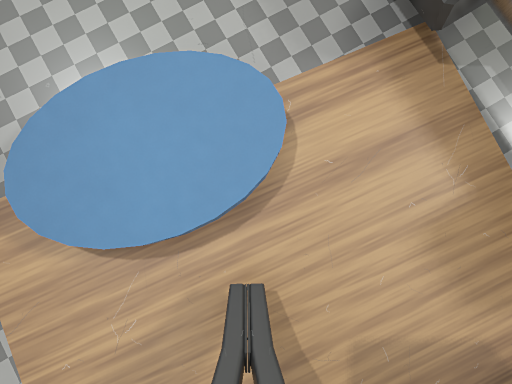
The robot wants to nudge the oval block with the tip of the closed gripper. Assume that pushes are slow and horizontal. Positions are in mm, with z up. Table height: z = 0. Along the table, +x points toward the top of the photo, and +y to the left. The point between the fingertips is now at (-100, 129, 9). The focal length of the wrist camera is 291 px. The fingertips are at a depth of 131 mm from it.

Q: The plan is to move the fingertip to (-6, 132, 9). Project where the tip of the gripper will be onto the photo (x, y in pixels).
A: (242, 94)

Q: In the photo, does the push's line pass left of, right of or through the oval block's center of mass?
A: Right of it

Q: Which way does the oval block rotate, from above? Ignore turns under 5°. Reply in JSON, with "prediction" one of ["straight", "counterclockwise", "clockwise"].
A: {"prediction": "counterclockwise"}
